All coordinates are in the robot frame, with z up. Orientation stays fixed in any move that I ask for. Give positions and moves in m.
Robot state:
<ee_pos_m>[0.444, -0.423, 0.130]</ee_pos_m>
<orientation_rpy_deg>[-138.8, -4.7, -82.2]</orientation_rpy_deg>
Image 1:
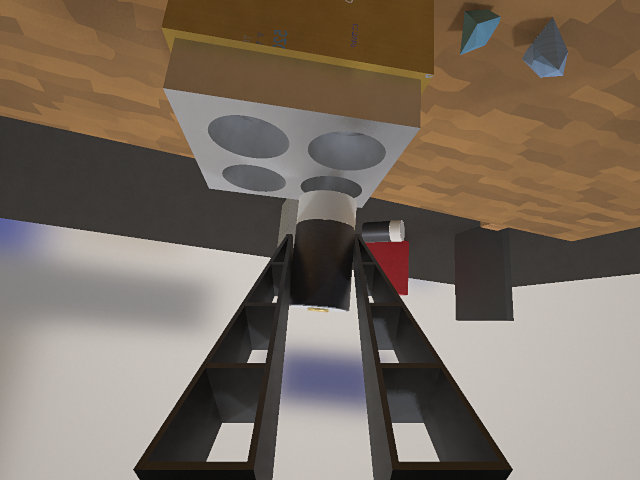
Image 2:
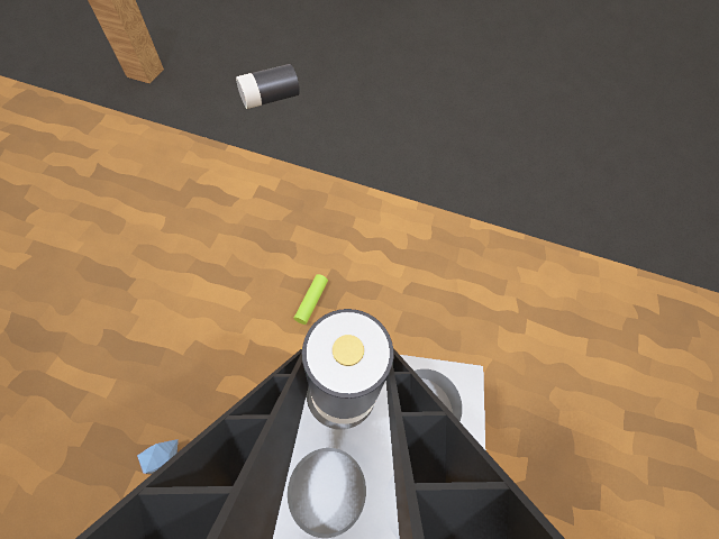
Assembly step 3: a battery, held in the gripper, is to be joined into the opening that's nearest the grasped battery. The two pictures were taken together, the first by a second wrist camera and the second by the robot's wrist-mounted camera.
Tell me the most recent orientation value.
[-138.8, -4.7, -82.2]
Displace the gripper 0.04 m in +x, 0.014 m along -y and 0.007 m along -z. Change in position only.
[0.040, -0.014, -0.007]
